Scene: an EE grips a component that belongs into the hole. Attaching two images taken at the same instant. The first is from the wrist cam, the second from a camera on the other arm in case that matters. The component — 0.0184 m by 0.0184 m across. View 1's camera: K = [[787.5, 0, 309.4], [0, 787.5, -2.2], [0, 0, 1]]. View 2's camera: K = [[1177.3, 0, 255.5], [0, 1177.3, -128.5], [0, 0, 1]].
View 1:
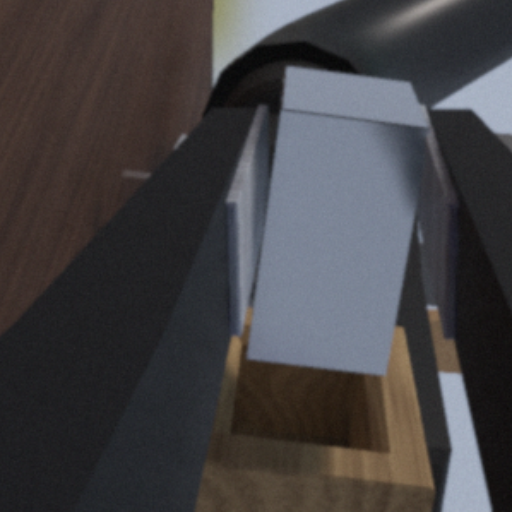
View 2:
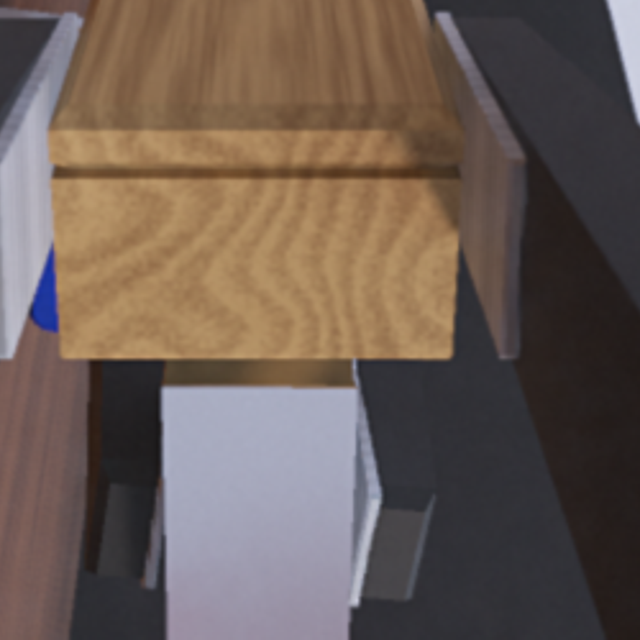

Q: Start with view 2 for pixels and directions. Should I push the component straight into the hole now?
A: Yes. It's lined up and straight, so push it straight in.

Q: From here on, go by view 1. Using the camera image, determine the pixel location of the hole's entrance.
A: (303, 382)

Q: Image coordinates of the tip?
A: (315, 325)

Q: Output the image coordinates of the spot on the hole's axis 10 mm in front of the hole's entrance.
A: (313, 321)

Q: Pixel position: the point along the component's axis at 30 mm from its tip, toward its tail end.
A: (346, 128)

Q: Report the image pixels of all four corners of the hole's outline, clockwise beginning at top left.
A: (243, 332), (364, 347), (374, 440), (231, 422)

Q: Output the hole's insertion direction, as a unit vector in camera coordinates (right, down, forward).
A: [-0.14, 0.97, 0.20]

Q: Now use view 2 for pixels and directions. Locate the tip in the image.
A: (259, 321)

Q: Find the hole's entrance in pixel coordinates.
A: (256, 243)

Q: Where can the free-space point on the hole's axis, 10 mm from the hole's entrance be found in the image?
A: (256, 326)

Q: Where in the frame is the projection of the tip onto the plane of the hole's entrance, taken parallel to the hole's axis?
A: (259, 243)

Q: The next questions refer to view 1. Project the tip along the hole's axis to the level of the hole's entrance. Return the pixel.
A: (306, 382)
